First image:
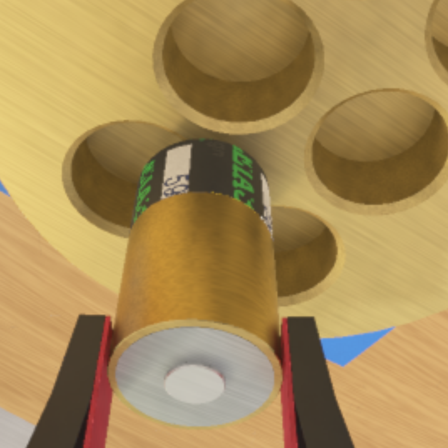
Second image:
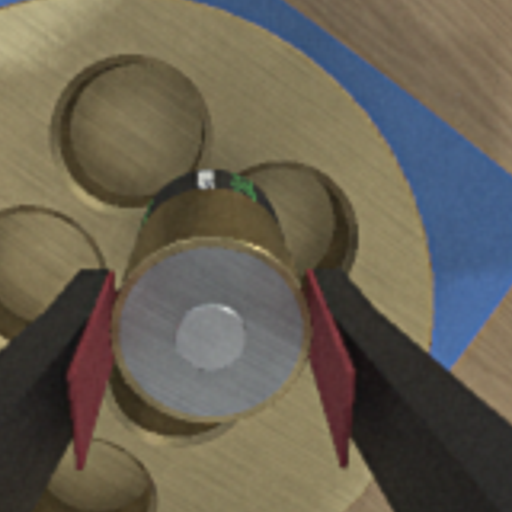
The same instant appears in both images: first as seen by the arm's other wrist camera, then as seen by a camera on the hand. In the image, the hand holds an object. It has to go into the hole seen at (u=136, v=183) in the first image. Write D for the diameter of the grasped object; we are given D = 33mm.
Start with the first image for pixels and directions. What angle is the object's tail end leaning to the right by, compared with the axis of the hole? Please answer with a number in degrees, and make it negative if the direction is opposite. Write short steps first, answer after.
Tip at [203, 193]
50 mm back along its center line: [196, 339]
If it were straight, that would be at [188, 348]
The difference has a component of 6.4 px to the right
At about 5.04 px/mm, that's 6.4 / 5.04 = 1.3 mm
Its tail end leans asin(1.3 / 50) = 1° that way, so its tip points to the left
So: 1
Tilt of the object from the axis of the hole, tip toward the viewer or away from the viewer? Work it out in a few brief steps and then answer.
Tip at [203, 193]
50 mm back along its center line: [196, 339]
If it were straight, that would be at [188, 348]
The difference has a component of 9.9 px toward the viewer
At about 3.11 px/mm, that's 9.9 / 3.11 = 3.2 mm
Its tail end leans asin(3.2 / 50) = 4° that way, so its tip points away from the viewer
So: away
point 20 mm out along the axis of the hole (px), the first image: [125, 237]
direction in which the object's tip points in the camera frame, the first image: [0.00, -0.44, 0.90]
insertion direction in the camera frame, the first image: [0.04, -0.49, 0.87]
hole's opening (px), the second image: [280, 240]
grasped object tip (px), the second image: [210, 236]
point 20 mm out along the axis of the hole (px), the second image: [291, 260]
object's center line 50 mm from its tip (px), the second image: [210, 311]
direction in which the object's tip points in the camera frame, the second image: [-0.01, -0.18, 0.98]
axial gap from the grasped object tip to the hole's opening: 1.2 mm
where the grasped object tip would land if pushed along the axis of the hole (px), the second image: [210, 235]
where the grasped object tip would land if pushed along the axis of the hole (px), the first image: [203, 190]
